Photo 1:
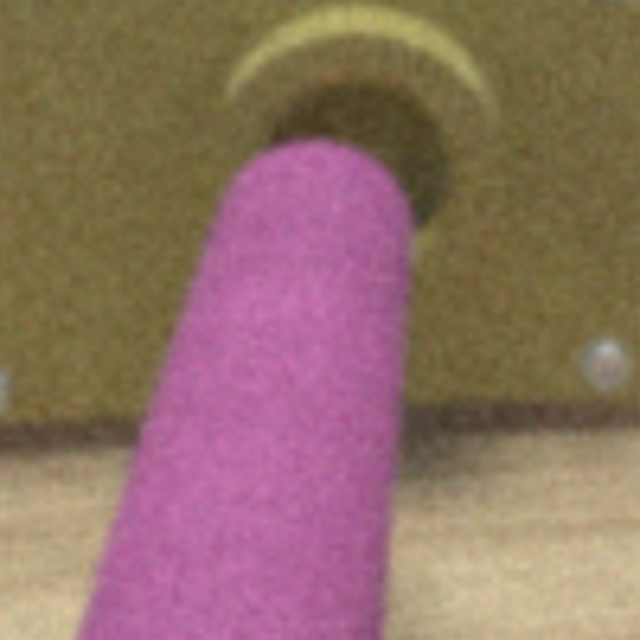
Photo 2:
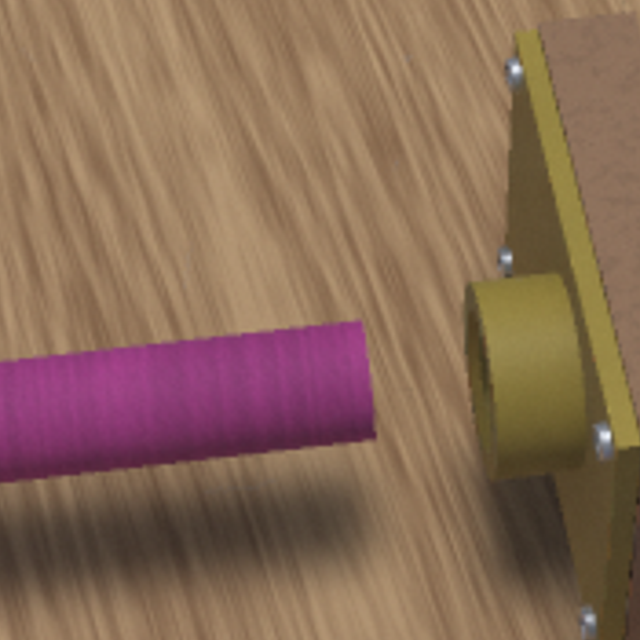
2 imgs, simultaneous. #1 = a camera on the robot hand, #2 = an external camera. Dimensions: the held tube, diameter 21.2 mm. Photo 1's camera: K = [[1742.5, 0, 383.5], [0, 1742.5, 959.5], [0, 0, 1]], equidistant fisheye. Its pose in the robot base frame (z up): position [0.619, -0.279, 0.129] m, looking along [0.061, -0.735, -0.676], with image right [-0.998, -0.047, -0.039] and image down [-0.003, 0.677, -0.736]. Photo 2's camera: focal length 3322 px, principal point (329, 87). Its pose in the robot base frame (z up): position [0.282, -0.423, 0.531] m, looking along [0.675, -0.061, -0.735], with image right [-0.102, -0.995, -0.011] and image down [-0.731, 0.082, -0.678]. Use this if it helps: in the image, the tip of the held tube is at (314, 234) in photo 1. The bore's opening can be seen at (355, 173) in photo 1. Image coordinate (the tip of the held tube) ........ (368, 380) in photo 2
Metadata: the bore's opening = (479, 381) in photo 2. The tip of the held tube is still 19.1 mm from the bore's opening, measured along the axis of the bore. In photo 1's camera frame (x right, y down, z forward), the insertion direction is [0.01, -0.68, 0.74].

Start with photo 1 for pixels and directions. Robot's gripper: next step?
Swing the held tube's tail end 2.3° toward the camera, pivoting on its tip. Shift the held tube 3.8 mm right and 1.7 mm toward the camera. Then guide it straight in.
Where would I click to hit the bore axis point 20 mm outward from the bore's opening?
(350, 226)
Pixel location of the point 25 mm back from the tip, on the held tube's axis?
(295, 325)
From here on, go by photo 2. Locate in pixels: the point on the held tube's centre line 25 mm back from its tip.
(226, 396)
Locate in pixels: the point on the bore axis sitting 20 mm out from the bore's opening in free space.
(366, 394)
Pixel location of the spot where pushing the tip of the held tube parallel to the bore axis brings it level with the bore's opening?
(475, 367)
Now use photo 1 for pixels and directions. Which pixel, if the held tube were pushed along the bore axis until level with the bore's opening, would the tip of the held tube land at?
(322, 183)
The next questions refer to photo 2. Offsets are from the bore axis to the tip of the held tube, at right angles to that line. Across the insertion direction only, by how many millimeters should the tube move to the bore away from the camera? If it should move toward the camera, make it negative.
-3.3 mm
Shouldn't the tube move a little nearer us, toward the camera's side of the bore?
Yes
